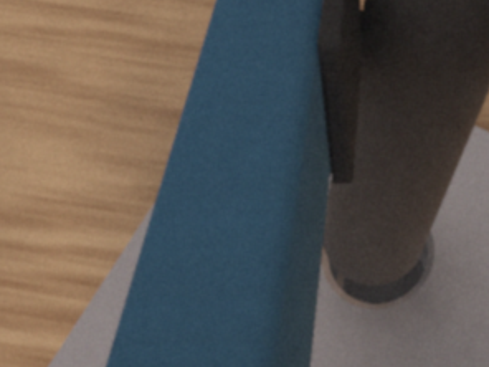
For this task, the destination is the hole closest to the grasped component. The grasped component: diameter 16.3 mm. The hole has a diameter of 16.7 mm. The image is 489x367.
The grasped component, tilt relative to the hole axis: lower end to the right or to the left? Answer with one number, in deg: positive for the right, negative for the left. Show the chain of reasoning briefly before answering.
Lower end at (373, 233)
50 mm back along its center line: (414, 94)
If it were straight, that would be at (343, 102)
The difference has a component of 72.0 px to the right
At about 8.27 px/mm, that's 72.0 / 8.27 = 8.7 mm
Its tail end leans asin(8.7 / 50) = 10° that way, so its lower end points to the left
Final answer: -10
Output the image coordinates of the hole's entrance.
(377, 250)
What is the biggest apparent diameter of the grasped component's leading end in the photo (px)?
103 px
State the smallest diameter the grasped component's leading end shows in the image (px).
99 px
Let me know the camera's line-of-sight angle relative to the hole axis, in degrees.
18°
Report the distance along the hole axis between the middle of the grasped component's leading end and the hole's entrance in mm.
9.5 mm
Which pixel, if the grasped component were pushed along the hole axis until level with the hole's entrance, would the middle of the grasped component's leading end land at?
(377, 251)
